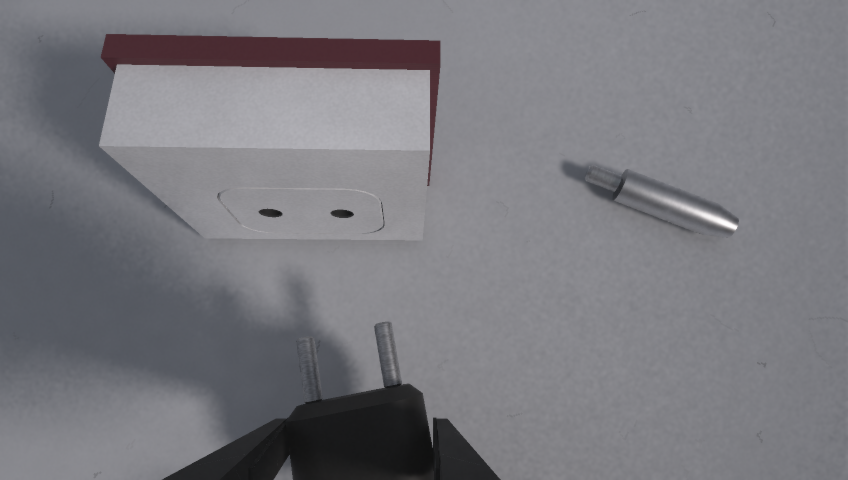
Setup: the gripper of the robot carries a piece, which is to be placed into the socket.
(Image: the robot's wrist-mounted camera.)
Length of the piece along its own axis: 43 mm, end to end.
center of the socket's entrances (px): [306, 213]
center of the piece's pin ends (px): [343, 330]

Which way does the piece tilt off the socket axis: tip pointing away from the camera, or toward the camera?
toward

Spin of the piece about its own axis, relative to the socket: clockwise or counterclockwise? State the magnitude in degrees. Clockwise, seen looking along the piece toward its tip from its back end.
counterclockwise, 2°
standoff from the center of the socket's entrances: 31.6 mm

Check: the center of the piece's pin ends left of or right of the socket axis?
right

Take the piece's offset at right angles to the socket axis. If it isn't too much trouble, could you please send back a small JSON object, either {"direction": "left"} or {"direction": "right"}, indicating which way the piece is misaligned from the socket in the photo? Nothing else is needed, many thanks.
{"direction": "right"}

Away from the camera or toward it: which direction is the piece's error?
Toward the camera.

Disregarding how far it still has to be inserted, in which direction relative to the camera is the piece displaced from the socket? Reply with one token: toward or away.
toward

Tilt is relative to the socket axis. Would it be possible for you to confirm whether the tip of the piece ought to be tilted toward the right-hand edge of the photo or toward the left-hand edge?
It ought to be tilted toward the right-hand edge.

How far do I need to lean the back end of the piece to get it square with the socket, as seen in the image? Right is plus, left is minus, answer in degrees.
-12°
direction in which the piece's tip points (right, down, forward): [-0.19, -0.96, 0.22]
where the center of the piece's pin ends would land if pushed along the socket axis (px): [349, 209]

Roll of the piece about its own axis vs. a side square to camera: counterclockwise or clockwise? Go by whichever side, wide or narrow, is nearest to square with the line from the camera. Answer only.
counterclockwise
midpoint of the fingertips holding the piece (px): [362, 434]
